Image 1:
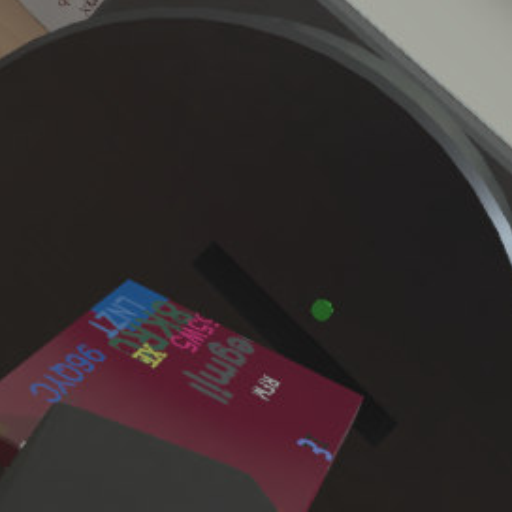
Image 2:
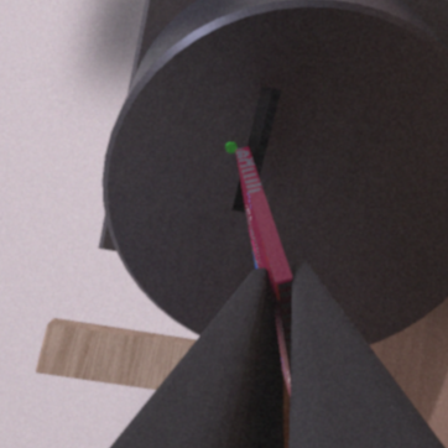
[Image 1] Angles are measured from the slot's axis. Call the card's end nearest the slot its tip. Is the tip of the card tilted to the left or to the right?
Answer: The tip is tilted to the right.
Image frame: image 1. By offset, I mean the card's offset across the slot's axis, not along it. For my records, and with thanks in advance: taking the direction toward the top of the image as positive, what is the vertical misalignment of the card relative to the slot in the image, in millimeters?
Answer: +2.6 mm
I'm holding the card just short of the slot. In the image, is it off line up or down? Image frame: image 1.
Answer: up
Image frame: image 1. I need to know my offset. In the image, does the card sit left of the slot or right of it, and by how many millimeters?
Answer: Left of it, 2.9 mm
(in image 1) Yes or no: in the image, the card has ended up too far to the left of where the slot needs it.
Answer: Yes
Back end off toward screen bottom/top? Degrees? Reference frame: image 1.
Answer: Toward screen bottom, 6.9°
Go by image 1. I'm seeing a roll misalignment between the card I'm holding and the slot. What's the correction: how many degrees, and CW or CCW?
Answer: 21.0° CW
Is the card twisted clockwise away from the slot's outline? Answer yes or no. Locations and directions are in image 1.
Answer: No
